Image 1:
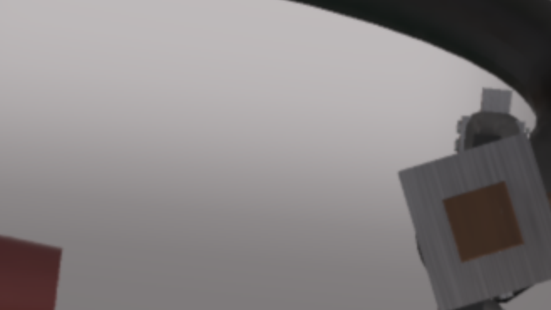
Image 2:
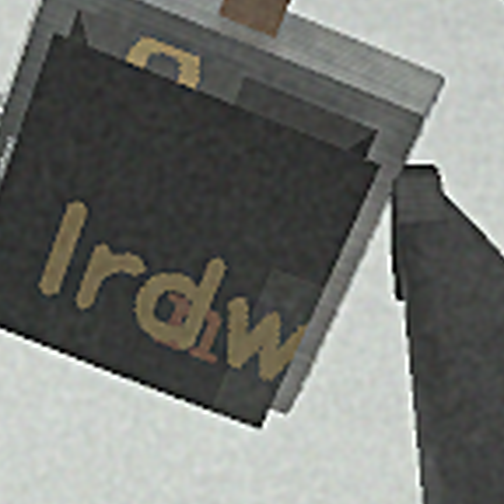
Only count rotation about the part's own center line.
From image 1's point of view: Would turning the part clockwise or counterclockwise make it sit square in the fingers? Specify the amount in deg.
Clockwise, 23 degrees

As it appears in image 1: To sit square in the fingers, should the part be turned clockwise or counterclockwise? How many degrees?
Clockwise, 23 degrees

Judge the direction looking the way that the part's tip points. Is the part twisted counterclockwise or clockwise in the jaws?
Clockwise

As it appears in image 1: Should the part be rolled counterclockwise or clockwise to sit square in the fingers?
Clockwise
